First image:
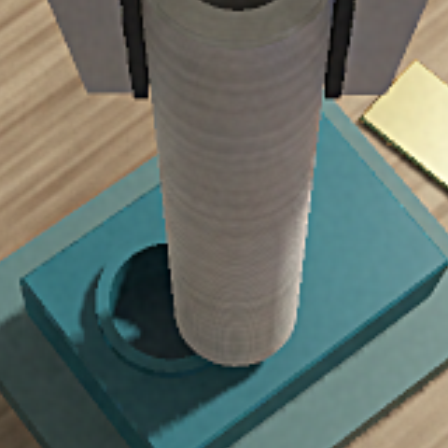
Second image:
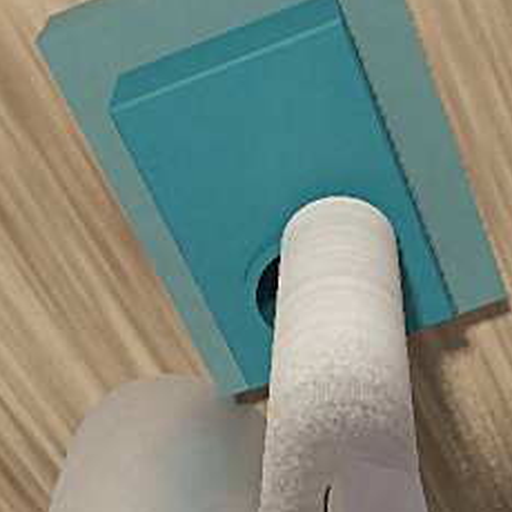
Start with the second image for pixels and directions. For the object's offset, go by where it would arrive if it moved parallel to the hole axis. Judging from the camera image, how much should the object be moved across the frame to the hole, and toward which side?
6 mm toward the left
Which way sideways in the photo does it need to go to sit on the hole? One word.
left
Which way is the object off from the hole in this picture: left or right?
right
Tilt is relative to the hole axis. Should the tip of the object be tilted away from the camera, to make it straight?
Yes
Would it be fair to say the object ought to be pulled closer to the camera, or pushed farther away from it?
pushed
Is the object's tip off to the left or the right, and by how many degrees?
The right, 4.1°
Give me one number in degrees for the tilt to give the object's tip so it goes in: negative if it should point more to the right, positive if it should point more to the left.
+4.1°
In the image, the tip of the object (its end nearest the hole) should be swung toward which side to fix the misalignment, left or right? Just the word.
left
